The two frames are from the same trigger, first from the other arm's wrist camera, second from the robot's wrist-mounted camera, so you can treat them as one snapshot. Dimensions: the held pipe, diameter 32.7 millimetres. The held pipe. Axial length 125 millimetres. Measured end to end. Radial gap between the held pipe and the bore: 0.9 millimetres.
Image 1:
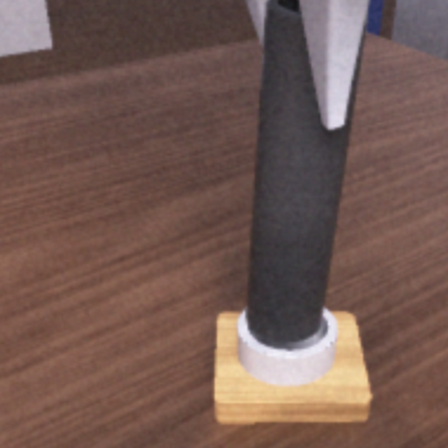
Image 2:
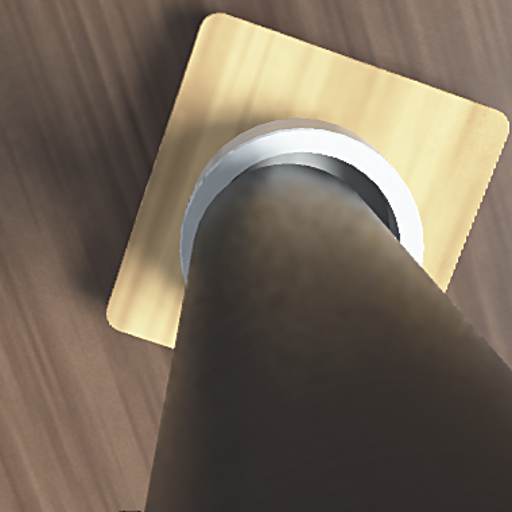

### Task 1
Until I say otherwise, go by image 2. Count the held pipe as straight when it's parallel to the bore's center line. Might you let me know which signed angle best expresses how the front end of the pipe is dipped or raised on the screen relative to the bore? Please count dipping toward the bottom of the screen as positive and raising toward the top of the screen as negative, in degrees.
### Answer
+2°
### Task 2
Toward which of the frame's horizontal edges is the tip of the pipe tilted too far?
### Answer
Toward the bottom edge
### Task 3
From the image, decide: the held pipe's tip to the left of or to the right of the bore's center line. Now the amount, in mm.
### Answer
left, 2.5 mm
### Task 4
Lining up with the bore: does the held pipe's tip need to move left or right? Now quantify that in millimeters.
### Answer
right, 2.5 mm
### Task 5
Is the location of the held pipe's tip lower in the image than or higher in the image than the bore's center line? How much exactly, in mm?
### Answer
lower, 0.8 mm
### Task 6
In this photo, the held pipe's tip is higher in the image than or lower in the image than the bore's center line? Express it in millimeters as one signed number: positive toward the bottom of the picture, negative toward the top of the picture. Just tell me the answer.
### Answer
0.8
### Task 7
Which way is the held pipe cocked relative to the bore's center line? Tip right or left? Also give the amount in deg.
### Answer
left, 2 degrees
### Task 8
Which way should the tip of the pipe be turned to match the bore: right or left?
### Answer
Right
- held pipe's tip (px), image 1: (283, 317)
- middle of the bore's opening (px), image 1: (287, 324)
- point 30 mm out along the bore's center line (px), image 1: (290, 265)
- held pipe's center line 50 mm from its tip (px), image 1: (295, 214)
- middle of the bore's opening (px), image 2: (301, 250)
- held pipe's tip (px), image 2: (287, 258)
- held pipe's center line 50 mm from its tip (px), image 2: (312, 349)
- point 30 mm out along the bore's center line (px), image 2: (311, 302)
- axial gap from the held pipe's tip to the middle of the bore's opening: 2.2 mm
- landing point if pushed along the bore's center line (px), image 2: (287, 254)
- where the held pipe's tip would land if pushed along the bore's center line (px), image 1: (283, 321)
